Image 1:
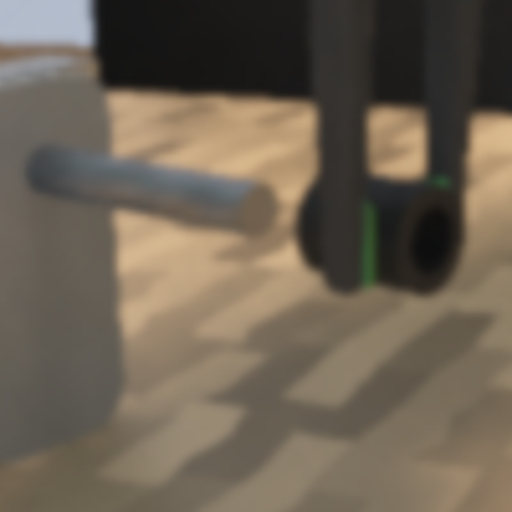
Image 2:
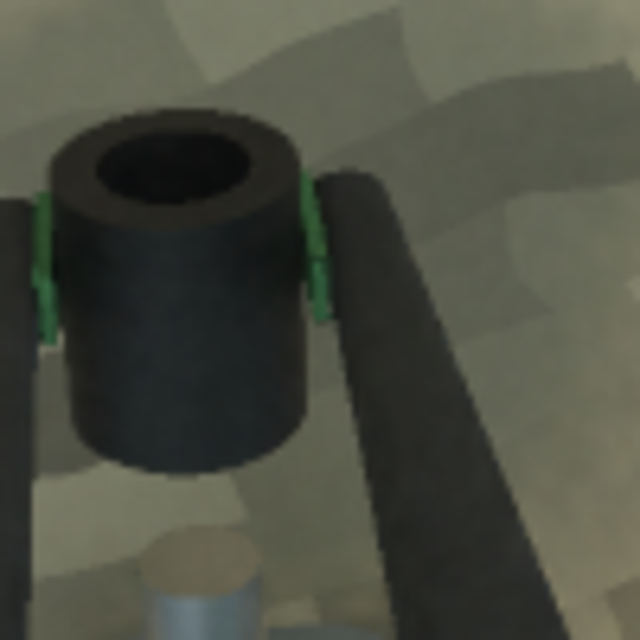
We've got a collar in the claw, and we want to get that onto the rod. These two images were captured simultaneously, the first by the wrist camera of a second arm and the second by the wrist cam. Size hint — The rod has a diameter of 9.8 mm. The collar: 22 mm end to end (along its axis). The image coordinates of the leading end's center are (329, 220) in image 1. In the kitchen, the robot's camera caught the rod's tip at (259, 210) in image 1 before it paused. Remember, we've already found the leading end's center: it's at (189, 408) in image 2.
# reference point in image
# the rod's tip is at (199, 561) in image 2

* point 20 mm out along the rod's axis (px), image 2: (186, 360)
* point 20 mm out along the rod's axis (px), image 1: (348, 227)
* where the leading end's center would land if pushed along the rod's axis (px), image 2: (199, 565)

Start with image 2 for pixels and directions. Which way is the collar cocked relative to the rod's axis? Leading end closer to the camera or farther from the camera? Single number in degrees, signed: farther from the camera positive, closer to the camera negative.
0
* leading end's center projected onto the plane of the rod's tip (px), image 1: (259, 207)
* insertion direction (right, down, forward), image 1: [-0.79, -0.18, 0.59]

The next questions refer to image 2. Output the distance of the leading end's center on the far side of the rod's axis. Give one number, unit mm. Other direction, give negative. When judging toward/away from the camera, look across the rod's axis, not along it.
-0.6
